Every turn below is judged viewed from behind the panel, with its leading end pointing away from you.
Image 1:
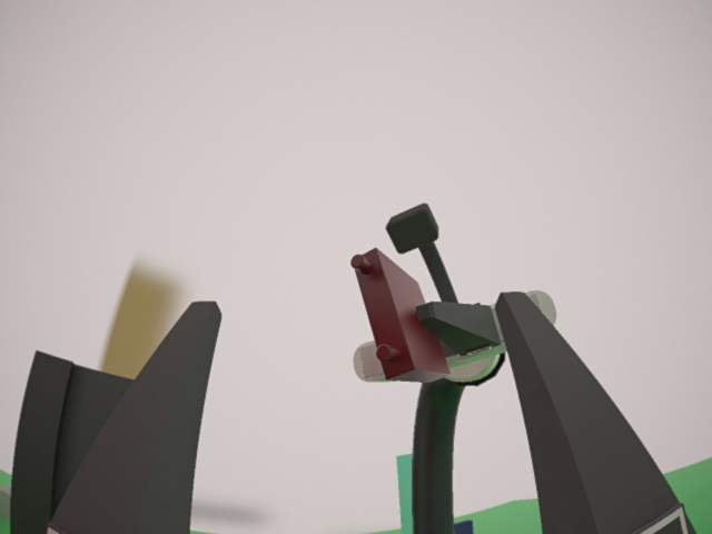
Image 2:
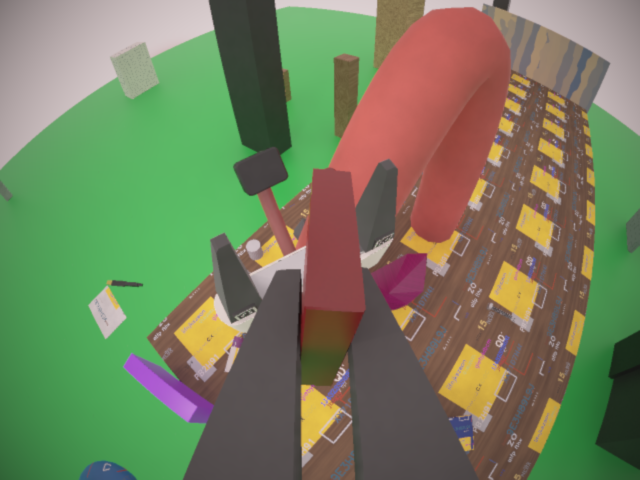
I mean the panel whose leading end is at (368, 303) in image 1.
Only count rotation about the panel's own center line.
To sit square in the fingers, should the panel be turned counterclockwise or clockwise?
counterclockwise
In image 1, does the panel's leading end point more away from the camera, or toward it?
toward
